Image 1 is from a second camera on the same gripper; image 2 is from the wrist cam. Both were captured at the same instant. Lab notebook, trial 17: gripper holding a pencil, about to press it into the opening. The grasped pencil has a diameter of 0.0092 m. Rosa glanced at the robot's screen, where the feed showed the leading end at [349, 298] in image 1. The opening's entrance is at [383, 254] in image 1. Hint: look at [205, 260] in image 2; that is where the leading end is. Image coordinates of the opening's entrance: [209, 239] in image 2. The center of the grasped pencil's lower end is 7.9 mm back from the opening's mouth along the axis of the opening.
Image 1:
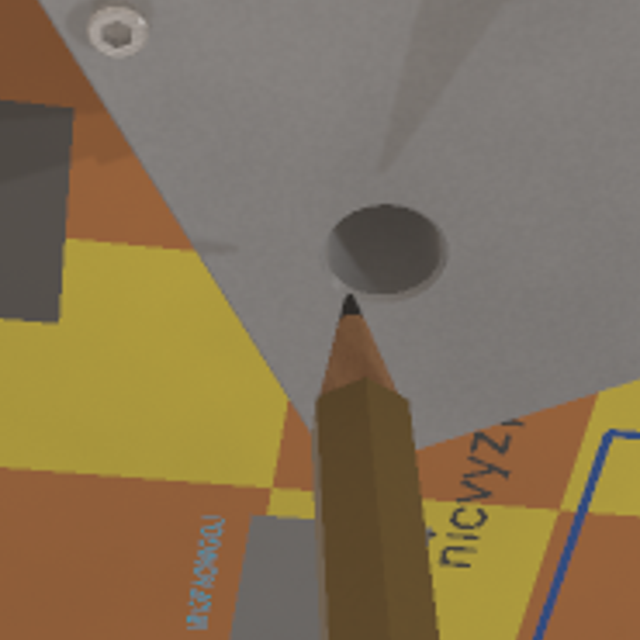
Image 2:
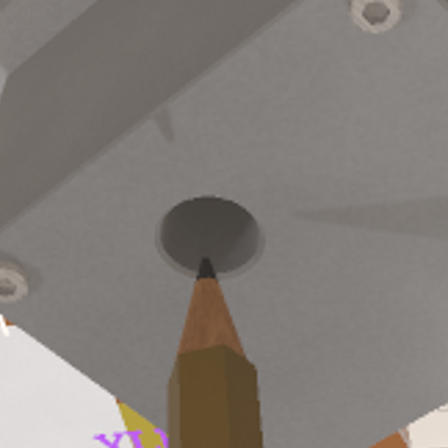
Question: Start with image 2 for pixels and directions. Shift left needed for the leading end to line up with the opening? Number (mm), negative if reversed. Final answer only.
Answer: -0.3
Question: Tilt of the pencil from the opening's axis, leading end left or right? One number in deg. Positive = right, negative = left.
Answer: -6
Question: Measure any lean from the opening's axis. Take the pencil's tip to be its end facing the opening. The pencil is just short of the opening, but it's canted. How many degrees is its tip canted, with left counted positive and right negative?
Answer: +6°
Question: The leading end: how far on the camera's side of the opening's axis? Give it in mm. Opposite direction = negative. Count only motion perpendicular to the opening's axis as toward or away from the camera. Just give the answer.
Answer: 3.8
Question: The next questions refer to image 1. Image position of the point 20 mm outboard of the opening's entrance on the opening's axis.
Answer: [391, 399]
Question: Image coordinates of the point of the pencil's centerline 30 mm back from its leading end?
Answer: [369, 528]
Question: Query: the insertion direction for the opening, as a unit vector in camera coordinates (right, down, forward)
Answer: [-0.07, -0.56, 0.82]
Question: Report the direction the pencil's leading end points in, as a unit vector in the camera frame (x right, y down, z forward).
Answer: [-0.11, -0.48, 0.87]
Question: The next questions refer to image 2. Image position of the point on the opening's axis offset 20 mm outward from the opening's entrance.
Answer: [198, 365]
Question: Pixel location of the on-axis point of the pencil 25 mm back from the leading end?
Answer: [214, 437]
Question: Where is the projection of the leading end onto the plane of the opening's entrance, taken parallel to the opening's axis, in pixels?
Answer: [209, 214]
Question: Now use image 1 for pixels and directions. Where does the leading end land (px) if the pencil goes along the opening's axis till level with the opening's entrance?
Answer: [348, 244]
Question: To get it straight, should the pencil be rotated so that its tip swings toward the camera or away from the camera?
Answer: Toward the camera
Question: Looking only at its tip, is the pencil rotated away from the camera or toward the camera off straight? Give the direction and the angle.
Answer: Away from the camera, 5°
